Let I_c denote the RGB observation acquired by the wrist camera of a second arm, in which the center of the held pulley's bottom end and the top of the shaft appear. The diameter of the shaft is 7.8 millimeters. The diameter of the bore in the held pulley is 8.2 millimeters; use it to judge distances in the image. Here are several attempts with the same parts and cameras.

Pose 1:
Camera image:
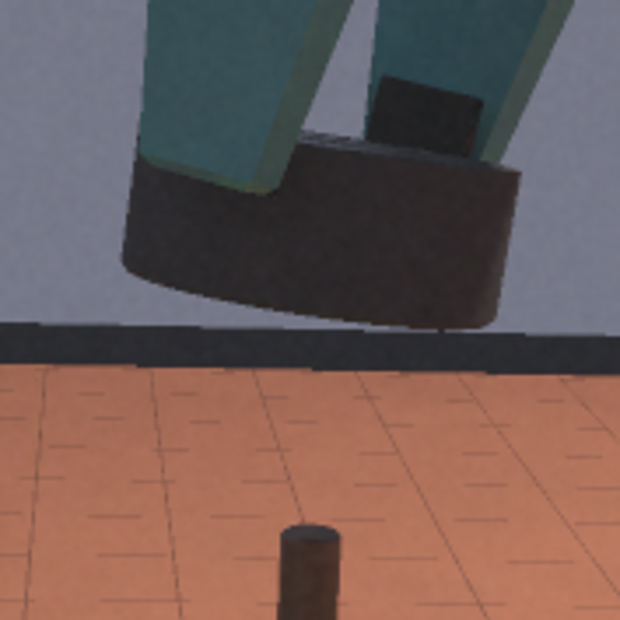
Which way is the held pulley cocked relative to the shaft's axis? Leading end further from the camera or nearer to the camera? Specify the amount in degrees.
nearer, 4 degrees
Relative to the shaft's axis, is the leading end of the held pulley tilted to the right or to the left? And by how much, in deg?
left, 6 degrees
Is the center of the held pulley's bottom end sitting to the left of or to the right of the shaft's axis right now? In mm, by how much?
left, 1.8 mm
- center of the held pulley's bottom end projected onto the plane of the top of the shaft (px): (297, 519)

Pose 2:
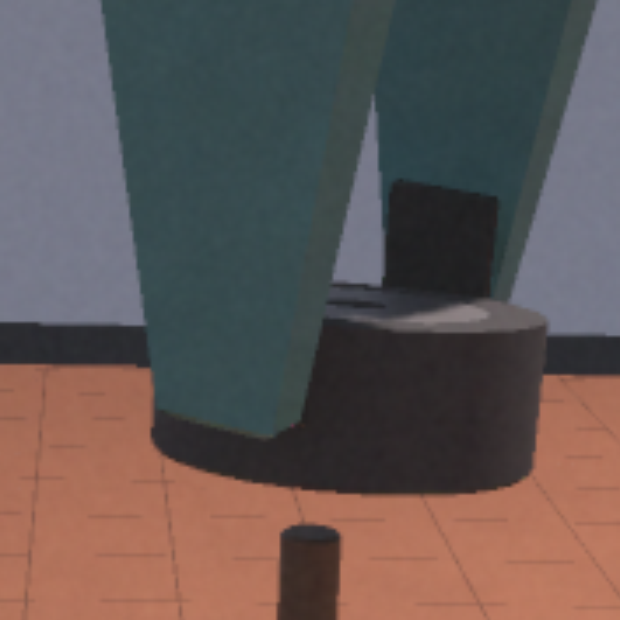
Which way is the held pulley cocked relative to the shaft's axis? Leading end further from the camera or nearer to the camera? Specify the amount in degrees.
nearer, 4 degrees
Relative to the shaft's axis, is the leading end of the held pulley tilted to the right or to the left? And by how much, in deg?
left, 2 degrees
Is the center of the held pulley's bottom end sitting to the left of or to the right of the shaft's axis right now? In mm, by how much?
right, 3.3 mm
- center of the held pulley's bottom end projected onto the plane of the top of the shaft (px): (337, 539)
